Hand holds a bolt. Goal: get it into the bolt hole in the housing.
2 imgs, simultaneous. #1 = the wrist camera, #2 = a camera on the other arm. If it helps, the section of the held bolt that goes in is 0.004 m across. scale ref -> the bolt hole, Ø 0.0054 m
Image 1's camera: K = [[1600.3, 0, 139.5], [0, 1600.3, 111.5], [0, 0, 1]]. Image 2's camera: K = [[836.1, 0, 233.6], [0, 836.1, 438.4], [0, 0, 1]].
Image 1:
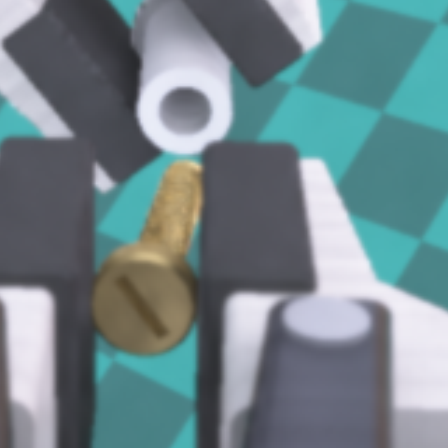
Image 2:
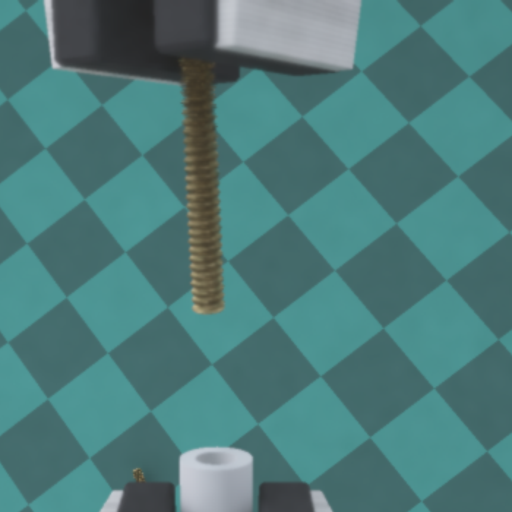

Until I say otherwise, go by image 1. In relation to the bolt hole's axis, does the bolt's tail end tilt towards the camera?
Yes
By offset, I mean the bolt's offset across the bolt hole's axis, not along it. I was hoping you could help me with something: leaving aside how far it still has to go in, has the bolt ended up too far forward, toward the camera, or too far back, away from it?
forward
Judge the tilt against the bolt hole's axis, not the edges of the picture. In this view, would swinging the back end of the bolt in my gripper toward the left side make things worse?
Yes
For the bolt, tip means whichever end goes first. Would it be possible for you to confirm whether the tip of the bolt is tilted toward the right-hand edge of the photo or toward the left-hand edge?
It is tilted toward the right-hand edge.
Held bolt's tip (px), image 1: x=184, y=181
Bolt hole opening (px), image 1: x=185, y=111
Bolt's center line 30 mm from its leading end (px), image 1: x=146, y=295
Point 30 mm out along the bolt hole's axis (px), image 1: x=183, y=251
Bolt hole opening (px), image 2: x=216, y=458
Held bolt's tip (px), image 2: x=208, y=309
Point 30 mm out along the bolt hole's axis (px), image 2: x=214, y=212
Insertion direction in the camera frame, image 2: [0.00, 0.96, 0.29]
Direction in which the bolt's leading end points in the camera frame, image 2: [0.03, 0.89, 0.46]
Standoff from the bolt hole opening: 18.9 mm
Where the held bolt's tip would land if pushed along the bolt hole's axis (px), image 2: x=209, y=460
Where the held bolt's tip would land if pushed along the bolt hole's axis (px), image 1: x=186, y=100
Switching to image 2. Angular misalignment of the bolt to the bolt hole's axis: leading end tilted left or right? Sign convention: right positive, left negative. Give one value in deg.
2
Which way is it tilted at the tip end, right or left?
right
